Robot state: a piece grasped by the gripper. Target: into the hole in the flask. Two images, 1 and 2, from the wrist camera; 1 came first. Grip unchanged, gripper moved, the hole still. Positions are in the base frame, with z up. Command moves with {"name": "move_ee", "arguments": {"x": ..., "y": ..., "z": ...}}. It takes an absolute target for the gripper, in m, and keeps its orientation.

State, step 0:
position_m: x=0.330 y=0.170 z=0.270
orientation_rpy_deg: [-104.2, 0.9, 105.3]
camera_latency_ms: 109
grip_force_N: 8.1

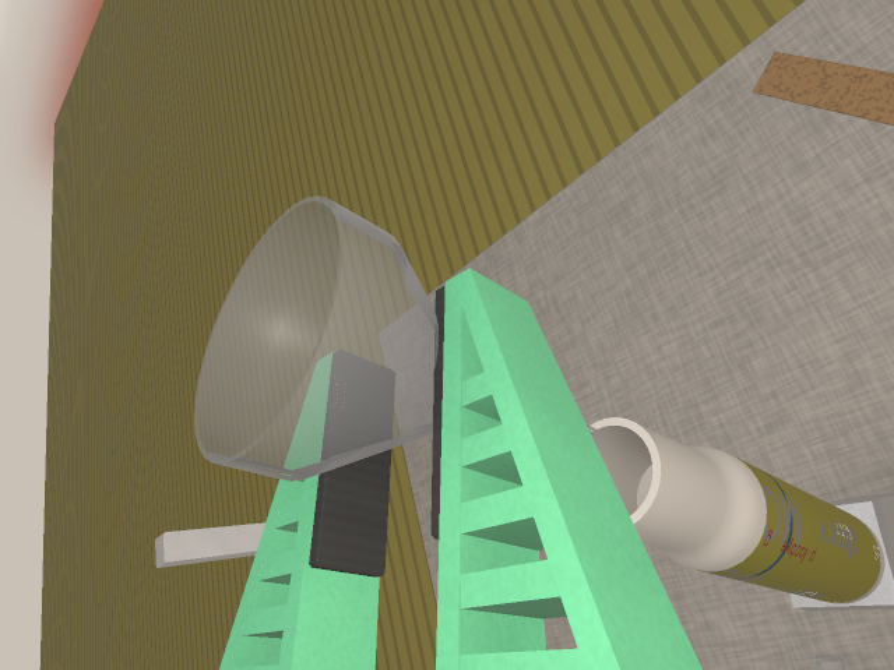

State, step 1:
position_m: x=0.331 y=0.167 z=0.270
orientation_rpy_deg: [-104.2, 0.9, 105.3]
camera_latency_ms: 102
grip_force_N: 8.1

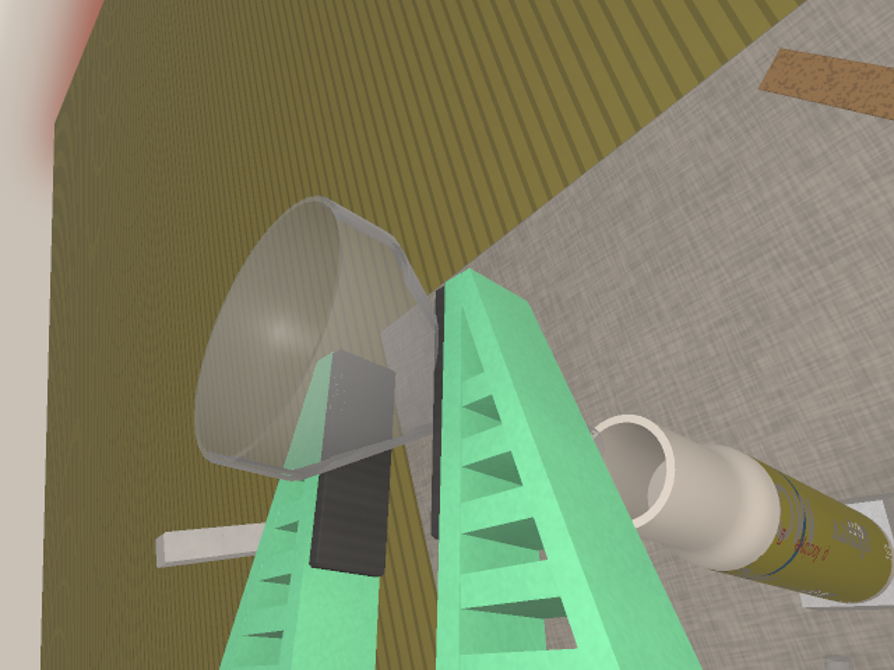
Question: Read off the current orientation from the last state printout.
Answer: [-104.2, 0.9, 105.3]
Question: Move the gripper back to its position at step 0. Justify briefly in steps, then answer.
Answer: Now at x=0.331 y=0.167 z=0.270
Move by x=-0.001 y=0.003 z=0.000
x: 0.331 - 0.001 = 0.330
y: 0.167 + 0.003 = 0.170
z: 0.270 + 0.000 = 0.270
=> {"name": "move_ee", "arguments": {"x": 0.330, "y": 0.170, "z": 0.270}}
